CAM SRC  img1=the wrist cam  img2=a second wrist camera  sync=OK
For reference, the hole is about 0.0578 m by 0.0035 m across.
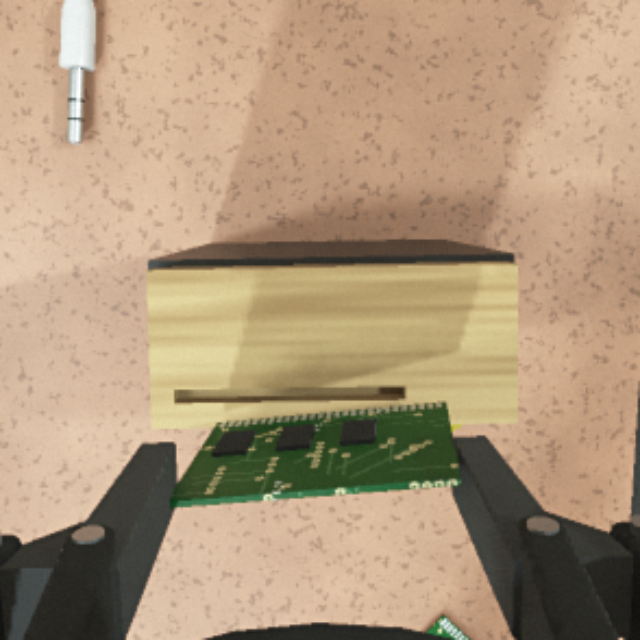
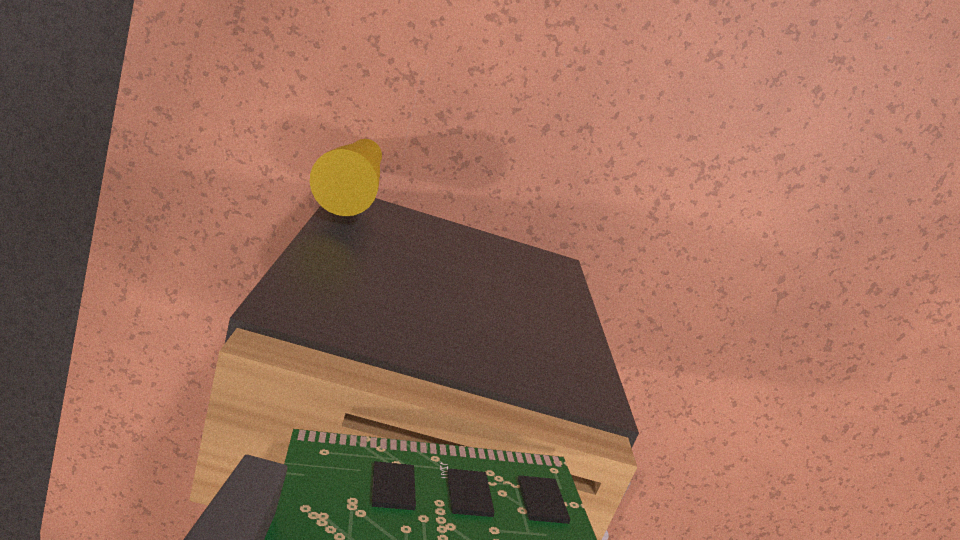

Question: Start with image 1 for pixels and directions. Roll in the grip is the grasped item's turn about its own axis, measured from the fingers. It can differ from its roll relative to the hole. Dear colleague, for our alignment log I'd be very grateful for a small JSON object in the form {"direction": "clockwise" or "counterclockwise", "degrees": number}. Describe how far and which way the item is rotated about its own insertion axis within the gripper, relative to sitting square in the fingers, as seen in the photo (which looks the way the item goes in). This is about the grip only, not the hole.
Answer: {"direction": "counterclockwise", "degrees": 7}
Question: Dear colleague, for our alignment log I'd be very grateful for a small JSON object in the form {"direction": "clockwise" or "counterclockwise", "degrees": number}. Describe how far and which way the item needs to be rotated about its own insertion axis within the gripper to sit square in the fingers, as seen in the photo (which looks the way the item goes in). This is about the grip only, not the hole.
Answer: {"direction": "clockwise", "degrees": 7}
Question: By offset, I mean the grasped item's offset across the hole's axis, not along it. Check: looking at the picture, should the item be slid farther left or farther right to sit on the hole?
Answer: Farther left
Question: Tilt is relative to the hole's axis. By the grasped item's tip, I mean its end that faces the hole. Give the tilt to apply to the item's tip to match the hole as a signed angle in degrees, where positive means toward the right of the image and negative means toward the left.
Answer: -6°
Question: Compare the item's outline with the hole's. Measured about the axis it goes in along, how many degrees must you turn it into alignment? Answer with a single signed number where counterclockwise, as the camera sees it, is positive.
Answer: -7 degrees
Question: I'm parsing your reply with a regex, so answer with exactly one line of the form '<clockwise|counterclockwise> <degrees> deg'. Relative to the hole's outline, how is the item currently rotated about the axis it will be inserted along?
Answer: counterclockwise 7 deg
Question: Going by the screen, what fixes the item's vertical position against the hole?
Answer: Bring it higher
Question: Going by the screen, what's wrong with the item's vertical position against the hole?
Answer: It's low
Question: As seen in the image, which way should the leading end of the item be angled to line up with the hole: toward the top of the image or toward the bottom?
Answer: bottom
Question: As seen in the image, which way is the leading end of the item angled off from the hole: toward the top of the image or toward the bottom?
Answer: top
